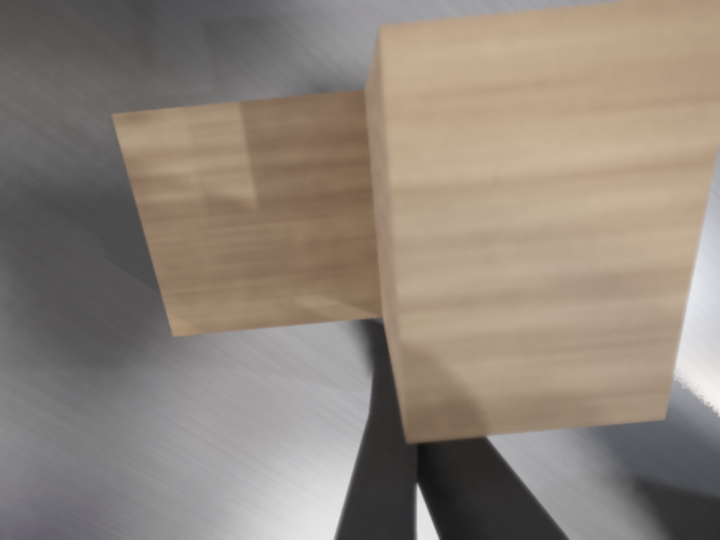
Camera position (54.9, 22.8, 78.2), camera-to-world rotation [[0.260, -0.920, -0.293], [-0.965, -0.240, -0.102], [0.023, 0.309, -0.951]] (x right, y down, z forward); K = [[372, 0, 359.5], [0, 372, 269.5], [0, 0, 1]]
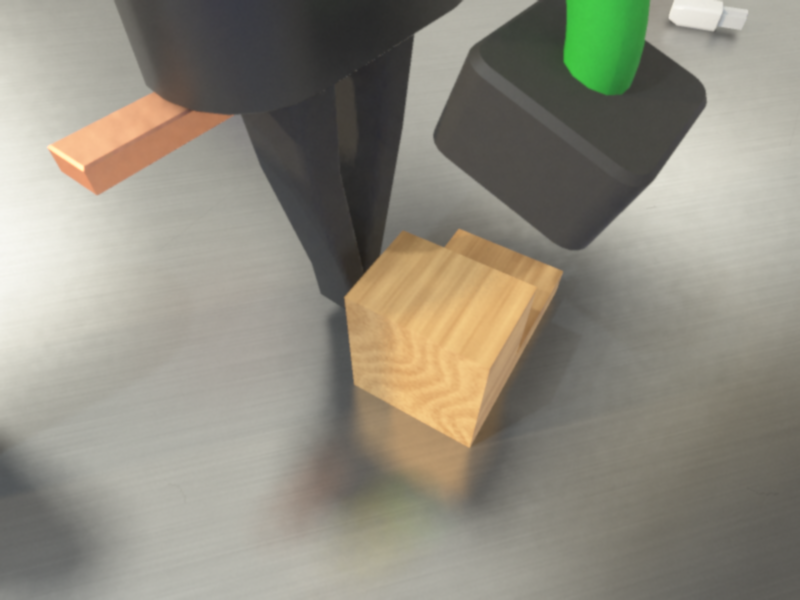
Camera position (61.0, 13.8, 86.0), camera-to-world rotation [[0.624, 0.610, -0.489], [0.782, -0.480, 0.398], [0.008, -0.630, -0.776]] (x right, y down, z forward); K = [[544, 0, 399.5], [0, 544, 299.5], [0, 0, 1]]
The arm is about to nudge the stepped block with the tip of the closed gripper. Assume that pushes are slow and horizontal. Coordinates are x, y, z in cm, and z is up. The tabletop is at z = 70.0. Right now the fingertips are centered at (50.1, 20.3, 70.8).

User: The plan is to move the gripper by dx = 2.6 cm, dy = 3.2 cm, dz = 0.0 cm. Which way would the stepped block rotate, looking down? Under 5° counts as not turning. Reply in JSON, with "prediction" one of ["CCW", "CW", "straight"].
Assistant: {"prediction": "CW"}
